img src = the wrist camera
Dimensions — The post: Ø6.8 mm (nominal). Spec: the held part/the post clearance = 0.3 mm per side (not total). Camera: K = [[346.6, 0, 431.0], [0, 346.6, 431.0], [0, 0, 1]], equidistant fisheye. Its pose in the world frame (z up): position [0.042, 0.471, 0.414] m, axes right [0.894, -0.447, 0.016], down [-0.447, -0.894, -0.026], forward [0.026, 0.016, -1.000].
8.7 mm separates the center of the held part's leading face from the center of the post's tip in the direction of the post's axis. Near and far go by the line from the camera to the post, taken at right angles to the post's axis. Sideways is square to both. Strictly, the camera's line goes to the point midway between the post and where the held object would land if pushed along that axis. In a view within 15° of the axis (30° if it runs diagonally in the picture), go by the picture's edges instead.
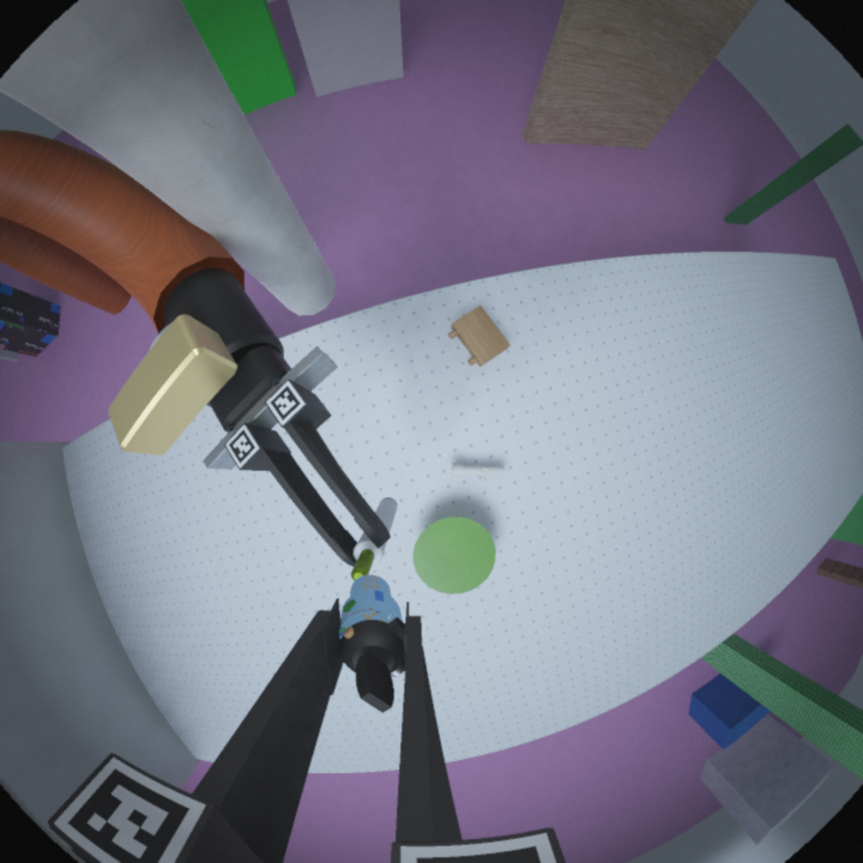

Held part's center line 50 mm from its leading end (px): (374, 680)

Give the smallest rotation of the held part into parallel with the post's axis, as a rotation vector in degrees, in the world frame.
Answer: [-4, -7, 0]

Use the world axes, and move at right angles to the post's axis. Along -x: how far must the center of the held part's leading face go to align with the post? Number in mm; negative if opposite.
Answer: +4

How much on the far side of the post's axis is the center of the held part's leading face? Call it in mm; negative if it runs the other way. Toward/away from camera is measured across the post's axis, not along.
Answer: 0
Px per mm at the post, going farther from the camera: 2.2

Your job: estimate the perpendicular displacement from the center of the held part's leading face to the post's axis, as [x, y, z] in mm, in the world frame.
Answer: [-4.1, 4.6, 0.1]
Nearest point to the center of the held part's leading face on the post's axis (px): (354, 586)

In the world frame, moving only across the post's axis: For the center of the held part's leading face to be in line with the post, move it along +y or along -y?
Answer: +y
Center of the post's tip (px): (358, 576)
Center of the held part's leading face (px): (370, 592)

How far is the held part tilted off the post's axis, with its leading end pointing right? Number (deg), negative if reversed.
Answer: -7.9

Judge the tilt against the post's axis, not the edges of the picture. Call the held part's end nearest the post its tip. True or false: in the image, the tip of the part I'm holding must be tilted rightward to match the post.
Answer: True
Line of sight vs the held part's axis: 26.7°
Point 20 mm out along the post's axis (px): (348, 600)
